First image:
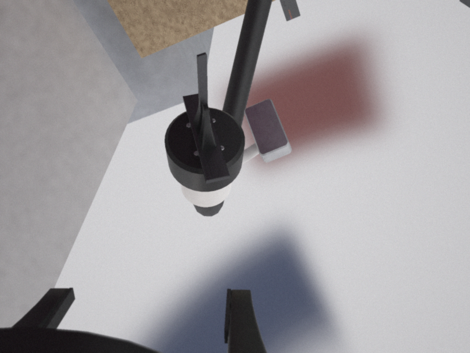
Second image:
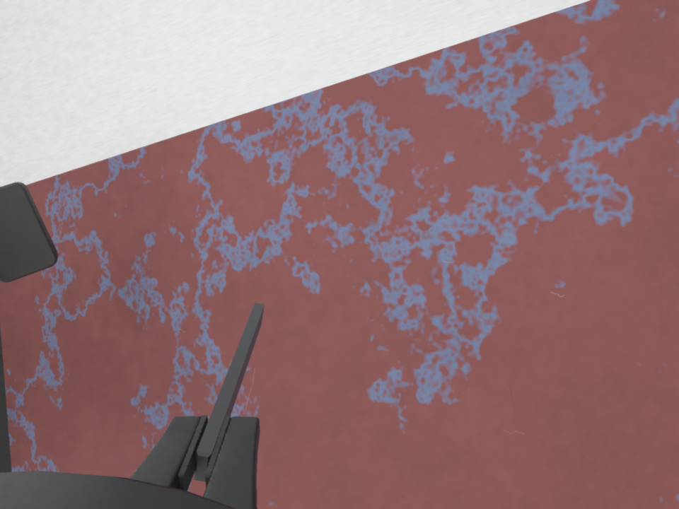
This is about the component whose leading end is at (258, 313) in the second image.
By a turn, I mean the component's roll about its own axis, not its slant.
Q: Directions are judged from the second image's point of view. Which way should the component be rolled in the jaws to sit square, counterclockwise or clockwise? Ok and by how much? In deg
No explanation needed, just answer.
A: 11° counterclockwise
